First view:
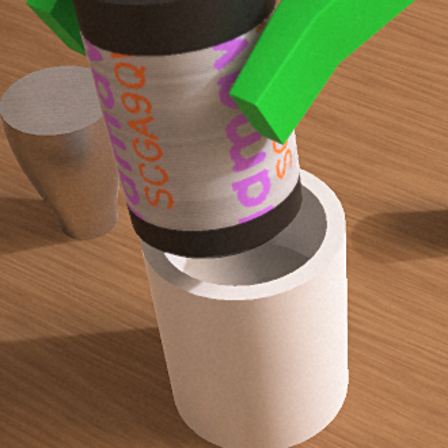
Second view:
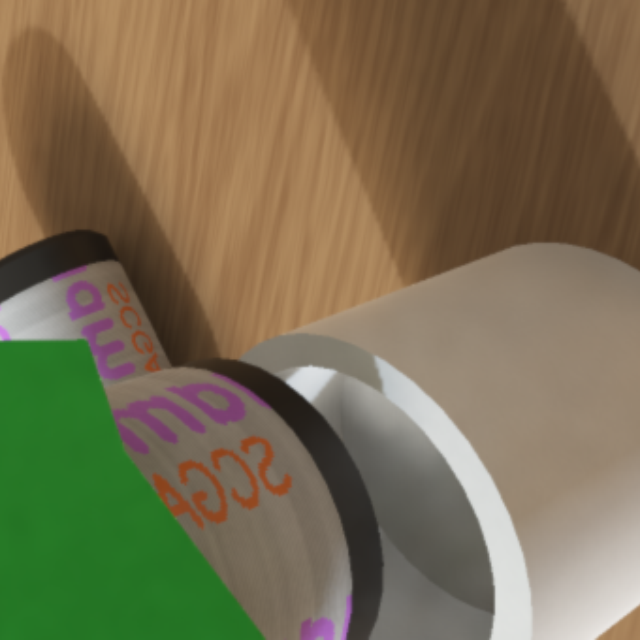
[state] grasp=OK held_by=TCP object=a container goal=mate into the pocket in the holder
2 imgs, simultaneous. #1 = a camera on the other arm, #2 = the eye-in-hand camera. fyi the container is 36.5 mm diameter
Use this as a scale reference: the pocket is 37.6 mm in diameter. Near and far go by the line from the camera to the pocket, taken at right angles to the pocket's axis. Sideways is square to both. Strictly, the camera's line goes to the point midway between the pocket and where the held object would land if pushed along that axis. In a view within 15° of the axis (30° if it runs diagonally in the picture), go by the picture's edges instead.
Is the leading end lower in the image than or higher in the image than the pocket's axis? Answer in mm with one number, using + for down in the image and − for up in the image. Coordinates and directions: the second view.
-6.0

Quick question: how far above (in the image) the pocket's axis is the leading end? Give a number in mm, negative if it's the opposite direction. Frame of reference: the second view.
6.0

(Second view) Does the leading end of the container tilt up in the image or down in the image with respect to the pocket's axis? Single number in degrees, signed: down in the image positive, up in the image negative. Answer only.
1.1

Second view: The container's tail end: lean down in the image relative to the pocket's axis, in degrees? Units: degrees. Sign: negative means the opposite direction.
-1.1

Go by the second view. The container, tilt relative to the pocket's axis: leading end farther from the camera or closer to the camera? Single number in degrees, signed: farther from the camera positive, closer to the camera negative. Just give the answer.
8.1

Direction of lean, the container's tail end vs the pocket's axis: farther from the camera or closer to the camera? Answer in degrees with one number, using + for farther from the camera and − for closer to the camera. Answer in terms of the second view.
-8.1

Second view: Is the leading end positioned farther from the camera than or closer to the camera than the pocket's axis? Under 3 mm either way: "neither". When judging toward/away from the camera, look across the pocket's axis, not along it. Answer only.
farther

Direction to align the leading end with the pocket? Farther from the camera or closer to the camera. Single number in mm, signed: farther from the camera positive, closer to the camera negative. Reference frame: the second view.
-3.8
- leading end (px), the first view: (218, 212)
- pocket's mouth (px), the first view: (242, 225)
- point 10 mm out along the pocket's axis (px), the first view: (238, 190)
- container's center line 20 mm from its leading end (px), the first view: (201, 129)
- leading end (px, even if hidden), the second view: (255, 509)
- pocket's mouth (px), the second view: (349, 524)
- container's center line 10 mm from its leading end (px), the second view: (203, 532)
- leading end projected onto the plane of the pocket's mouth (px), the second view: (304, 485)
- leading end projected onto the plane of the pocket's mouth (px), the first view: (222, 243)

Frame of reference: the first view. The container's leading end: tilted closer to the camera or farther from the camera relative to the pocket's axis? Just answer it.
closer

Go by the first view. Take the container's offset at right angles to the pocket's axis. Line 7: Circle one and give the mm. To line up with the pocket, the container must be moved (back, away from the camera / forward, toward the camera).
Back, away from the camera, 5.2 mm

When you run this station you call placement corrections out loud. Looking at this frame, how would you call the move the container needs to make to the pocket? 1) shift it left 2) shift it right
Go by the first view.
2
